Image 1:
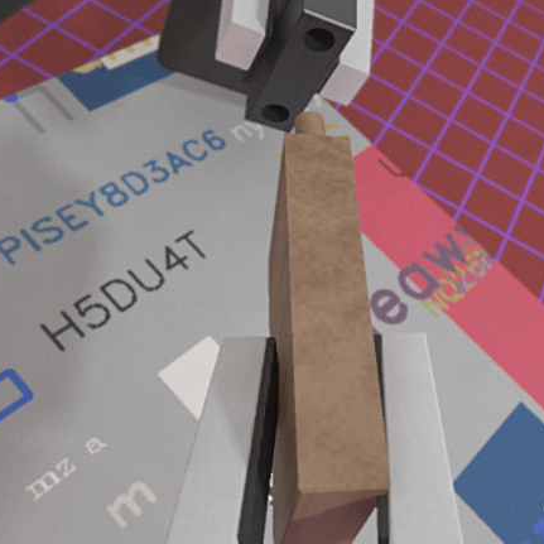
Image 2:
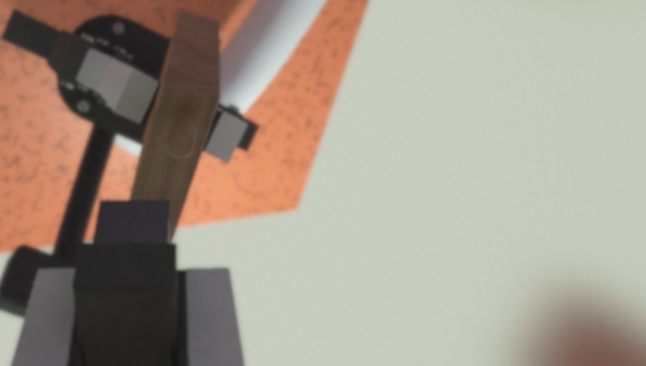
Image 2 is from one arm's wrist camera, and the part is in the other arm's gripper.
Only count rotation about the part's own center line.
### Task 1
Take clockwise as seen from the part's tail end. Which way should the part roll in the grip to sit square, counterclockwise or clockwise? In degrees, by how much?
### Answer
counterclockwise, 11°
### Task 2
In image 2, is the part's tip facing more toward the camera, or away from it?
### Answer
toward
